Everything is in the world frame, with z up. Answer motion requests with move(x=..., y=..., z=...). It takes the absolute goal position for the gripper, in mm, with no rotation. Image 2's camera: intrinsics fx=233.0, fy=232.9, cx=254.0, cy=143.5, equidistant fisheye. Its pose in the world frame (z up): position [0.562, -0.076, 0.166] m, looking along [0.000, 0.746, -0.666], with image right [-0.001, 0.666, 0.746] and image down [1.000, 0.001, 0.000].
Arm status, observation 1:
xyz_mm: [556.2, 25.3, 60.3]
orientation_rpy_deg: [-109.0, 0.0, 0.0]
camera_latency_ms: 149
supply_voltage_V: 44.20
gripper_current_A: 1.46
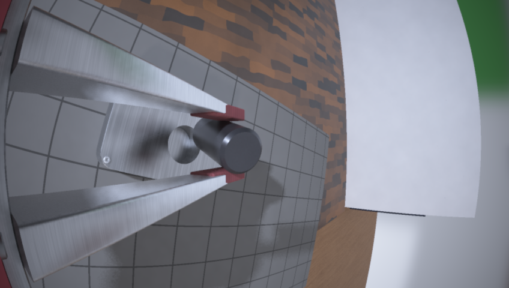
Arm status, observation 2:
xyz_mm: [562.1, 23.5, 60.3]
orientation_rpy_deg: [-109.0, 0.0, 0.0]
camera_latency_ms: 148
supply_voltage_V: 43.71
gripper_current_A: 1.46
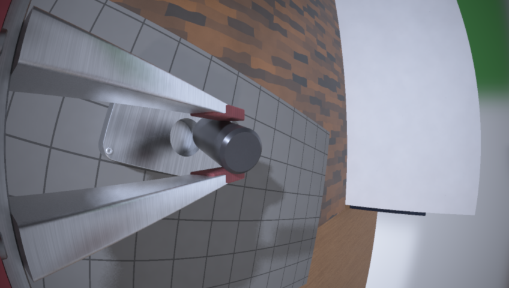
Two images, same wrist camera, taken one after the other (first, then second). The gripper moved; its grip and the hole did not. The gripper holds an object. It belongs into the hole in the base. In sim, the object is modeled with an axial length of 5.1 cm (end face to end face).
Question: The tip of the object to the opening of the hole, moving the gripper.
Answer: move(x=564.3, y=23.3, z=30.6)
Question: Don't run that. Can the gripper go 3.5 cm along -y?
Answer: move(x=562.1, y=-11.5, z=60.3)
